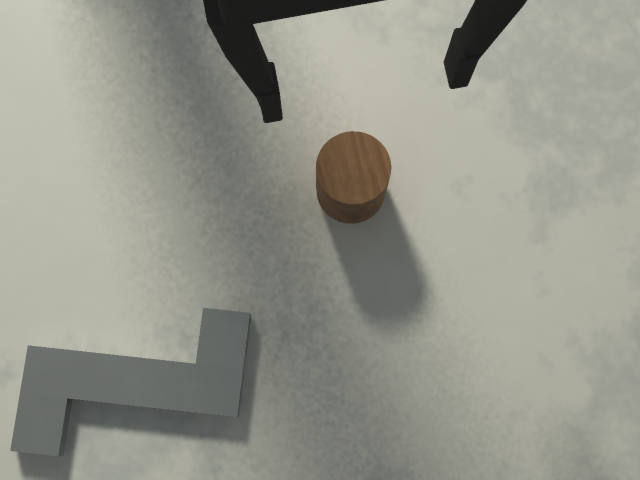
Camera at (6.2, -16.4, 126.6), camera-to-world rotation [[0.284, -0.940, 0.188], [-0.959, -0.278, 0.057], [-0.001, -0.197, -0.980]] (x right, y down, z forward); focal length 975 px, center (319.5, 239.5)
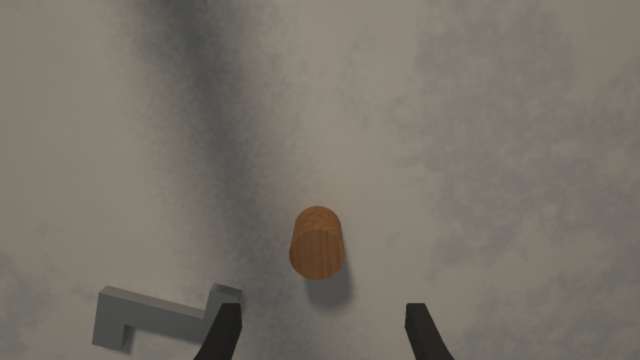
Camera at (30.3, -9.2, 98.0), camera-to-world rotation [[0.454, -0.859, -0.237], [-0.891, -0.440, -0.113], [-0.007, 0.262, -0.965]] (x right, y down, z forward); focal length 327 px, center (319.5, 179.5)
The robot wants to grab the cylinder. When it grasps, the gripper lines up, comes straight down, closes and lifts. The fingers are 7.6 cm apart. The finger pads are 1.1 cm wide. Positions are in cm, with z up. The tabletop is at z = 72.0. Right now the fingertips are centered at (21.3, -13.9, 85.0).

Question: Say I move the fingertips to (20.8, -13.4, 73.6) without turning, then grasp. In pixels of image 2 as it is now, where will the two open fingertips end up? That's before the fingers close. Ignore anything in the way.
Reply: (266, 225) and (361, 224)

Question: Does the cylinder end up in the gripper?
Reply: Yes.

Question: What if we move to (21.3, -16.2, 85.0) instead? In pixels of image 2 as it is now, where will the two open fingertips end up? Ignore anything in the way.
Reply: (286, 335) and (447, 335)

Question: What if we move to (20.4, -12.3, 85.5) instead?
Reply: (199, 325) and (368, 325)
